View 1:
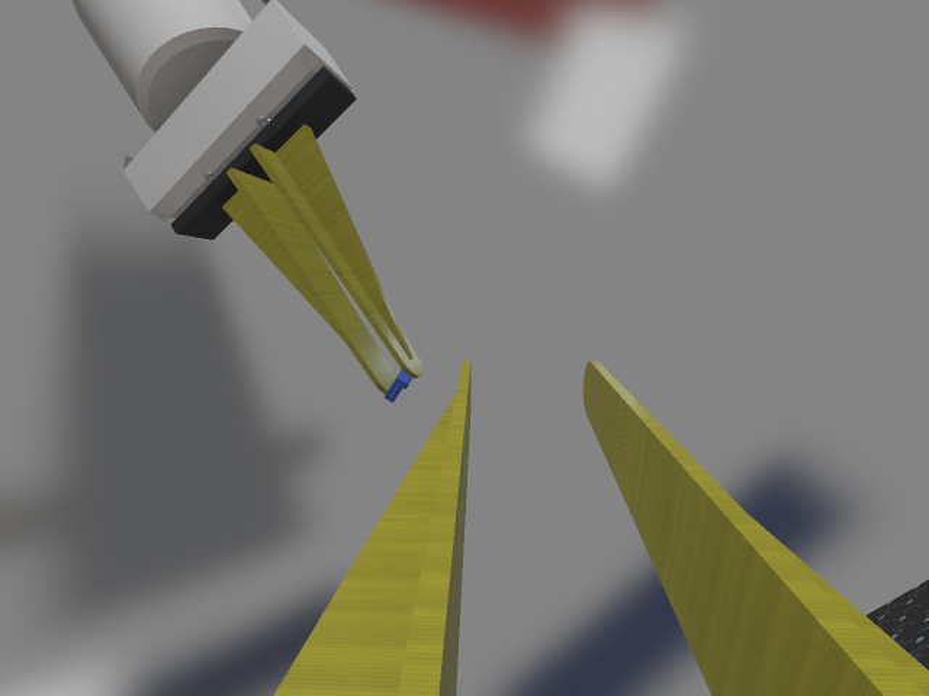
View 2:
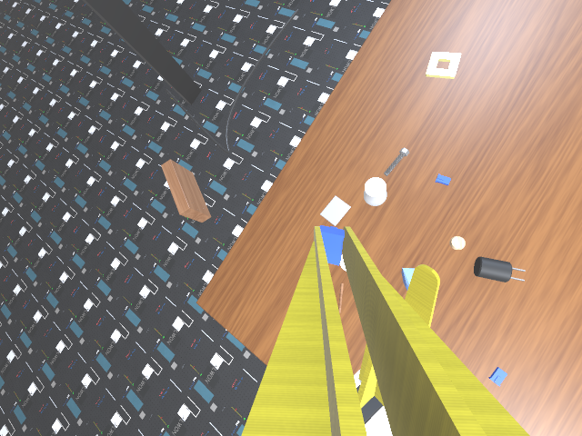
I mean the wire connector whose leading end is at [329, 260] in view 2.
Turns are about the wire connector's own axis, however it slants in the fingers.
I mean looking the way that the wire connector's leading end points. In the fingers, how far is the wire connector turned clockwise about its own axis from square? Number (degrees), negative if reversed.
20
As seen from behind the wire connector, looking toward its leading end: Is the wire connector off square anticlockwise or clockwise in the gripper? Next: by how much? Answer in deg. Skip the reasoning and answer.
20° clockwise
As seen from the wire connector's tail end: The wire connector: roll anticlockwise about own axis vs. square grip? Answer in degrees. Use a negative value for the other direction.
-20
